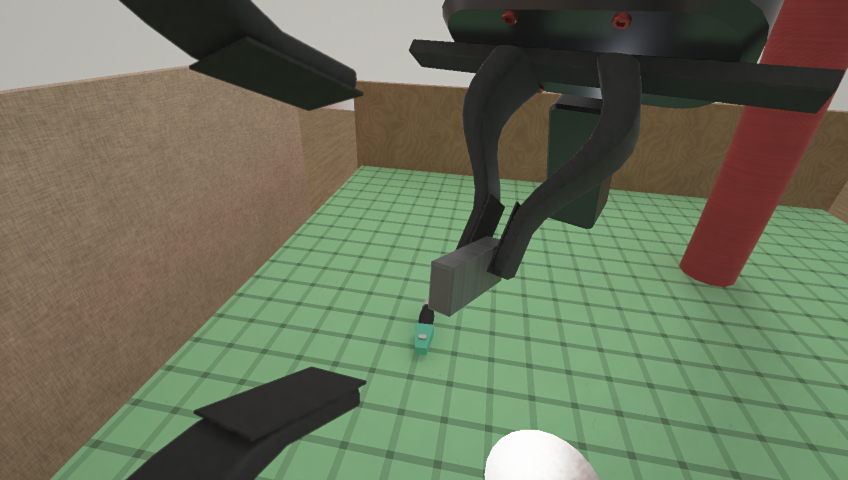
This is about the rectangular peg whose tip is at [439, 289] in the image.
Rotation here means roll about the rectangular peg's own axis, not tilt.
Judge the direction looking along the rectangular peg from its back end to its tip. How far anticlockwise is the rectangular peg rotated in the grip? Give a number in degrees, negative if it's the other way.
-6

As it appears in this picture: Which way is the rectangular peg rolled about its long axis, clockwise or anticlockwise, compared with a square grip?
anticlockwise

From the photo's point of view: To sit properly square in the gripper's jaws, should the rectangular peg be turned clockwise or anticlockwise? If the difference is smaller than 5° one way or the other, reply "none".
clockwise
